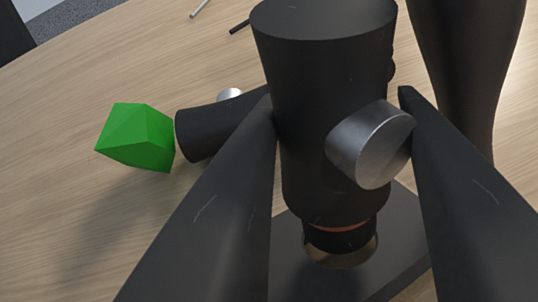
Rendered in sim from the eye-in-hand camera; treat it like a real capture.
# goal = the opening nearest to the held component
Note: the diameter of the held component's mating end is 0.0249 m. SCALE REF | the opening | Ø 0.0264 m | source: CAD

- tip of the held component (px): (339, 225)
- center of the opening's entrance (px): (339, 238)
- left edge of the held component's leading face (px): (305, 226)
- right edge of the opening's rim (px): (375, 237)
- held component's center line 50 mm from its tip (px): (329, 104)
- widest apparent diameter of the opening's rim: 72 px
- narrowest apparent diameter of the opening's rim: 56 px
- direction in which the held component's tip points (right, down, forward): [0.03, 0.81, 0.58]
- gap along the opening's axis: 12 mm
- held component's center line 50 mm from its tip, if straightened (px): (337, 99)
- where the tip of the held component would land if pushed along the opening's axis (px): (340, 246)
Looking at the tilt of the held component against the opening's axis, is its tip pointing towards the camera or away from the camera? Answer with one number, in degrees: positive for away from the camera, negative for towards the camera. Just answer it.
3
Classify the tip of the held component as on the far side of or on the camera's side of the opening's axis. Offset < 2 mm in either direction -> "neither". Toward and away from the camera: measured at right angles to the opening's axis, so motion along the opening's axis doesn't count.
camera's side
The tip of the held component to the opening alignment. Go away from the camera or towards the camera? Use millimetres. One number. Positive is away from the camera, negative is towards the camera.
4
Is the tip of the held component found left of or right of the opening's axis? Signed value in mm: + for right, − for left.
0
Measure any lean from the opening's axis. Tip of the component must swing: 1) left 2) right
1
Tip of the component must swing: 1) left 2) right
1
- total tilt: 3 degrees
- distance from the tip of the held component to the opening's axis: 4 mm
